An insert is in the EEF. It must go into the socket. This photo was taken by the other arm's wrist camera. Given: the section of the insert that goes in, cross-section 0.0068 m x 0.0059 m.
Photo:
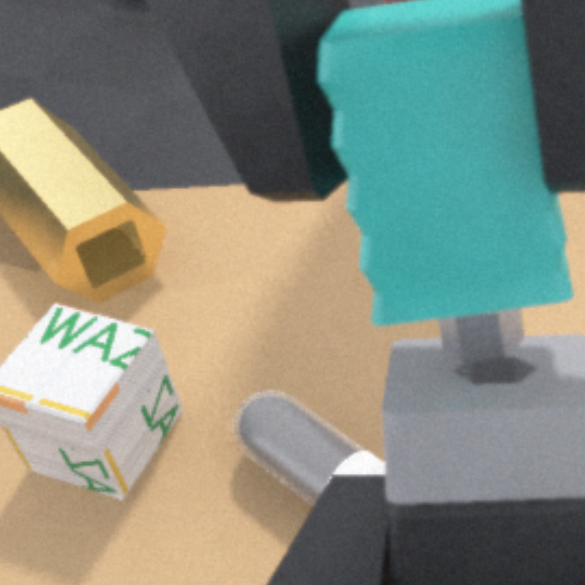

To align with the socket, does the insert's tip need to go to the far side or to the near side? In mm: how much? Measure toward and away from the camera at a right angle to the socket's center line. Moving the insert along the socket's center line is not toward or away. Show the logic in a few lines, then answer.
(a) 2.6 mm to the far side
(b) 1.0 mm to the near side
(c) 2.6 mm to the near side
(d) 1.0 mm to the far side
Leading end at [484, 344], socket at [494, 369]
Gap along the axis ≈ 1.9 mm
Pushed straight in, it lands at [484, 365]
Its miss has a component of 4.1 px to the far side
Scale that way ≈ 4.31 px/mm
Offset = 4.1 / 4.31 = 1.0 mm
Final answer: b
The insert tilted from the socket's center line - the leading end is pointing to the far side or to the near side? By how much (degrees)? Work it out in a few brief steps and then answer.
If it were straight, the insert would be seen about 71° from end-on
It's seen about 62° from end-on
Its tail end leans 71 - 62 = 9° to the near side, so its leading end points to the far side
Final answer: far side, 9°
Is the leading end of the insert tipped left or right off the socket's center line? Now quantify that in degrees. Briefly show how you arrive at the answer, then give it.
Leading end at [484, 344]
20 mm back along its center line: [445, 108]
If it were straight, that would be at [479, 98]
The difference has a component of 33.0 px left
At about 13.3 px/mm, that's 33.0 / 13.3 = 2.5 mm
Its tail end leans asin(2.5 / 20) = 7° that way, so its leading end points right
Final answer: right, 7°
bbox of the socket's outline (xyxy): [454, 356, 535, 384]
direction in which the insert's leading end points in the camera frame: [0.14, 0.89, 0.43]
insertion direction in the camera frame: [0.02, 0.96, 0.28]
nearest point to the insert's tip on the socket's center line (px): [494, 348]
